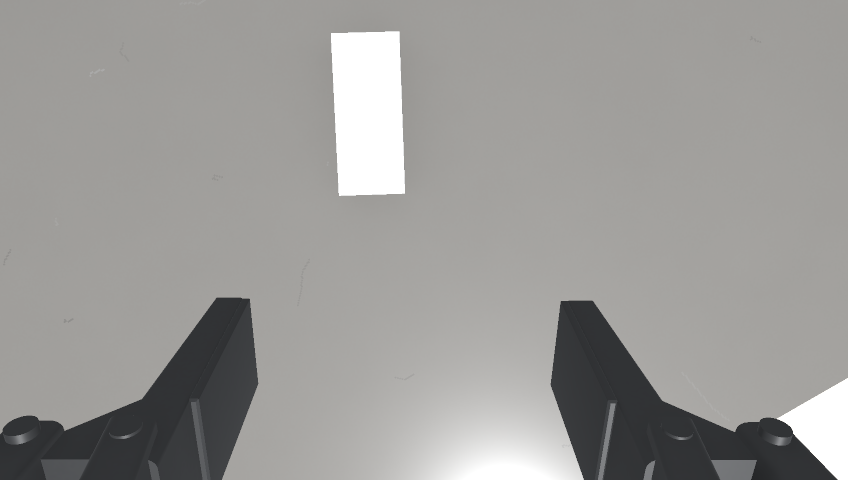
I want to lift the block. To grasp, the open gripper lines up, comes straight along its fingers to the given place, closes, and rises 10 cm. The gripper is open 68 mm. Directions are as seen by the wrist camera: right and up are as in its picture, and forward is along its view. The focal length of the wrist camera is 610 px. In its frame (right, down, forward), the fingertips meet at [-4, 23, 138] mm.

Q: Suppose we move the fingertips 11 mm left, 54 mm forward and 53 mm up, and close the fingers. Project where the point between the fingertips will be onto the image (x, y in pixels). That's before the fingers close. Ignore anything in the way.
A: [375, 146]

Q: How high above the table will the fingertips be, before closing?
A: 8 mm

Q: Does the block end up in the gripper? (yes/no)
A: yes
